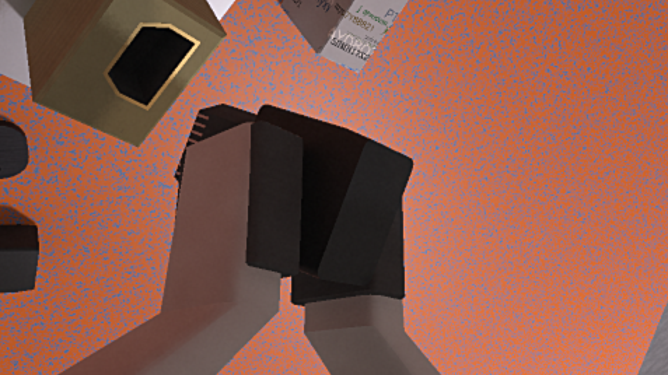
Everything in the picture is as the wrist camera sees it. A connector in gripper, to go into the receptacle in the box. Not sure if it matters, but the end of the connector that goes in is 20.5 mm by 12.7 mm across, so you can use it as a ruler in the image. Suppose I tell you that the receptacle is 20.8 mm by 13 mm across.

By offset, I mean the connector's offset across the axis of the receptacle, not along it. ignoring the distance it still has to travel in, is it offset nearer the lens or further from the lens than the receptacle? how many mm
further from the lens, 3 mm

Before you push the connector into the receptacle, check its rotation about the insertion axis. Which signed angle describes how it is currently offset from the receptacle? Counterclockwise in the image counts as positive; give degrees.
+4°

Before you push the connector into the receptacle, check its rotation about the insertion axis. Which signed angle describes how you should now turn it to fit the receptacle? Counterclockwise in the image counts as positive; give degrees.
-4°

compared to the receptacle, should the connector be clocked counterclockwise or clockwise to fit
clockwise

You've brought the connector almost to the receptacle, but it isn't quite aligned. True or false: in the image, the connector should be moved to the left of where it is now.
True

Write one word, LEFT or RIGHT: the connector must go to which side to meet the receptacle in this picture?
LEFT

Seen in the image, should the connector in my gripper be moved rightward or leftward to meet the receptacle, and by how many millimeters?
Leftward, 5 mm

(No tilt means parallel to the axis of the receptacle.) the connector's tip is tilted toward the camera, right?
no

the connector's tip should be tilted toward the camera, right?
yes

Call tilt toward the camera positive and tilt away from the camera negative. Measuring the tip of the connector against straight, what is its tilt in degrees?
-10°

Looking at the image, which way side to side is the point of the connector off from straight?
Left

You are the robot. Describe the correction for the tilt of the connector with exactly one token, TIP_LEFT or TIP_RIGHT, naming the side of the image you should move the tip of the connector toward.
TIP_RIGHT

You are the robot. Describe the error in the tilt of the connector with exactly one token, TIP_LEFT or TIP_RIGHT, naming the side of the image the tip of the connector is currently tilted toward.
TIP_LEFT
